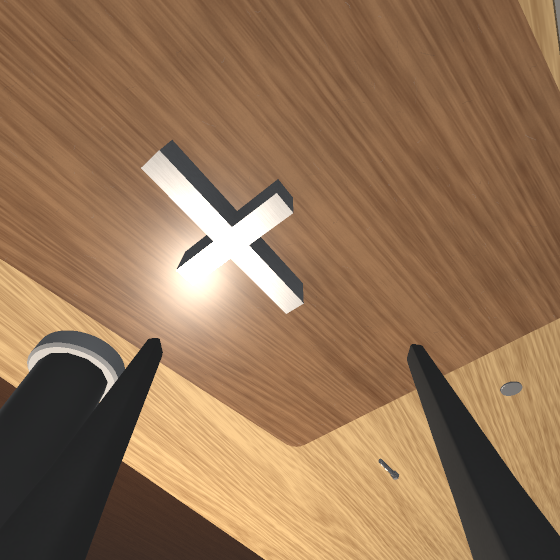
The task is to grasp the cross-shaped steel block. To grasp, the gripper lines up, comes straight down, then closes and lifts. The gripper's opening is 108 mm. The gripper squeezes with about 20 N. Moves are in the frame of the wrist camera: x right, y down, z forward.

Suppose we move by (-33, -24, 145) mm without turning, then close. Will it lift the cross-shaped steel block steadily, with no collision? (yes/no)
no

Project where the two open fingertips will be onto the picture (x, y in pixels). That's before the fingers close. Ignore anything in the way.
(179, 285) and (307, 288)

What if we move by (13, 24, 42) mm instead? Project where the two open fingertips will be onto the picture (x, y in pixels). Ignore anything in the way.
(210, 374) and (405, 379)

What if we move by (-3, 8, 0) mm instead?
(155, 363) and (402, 370)
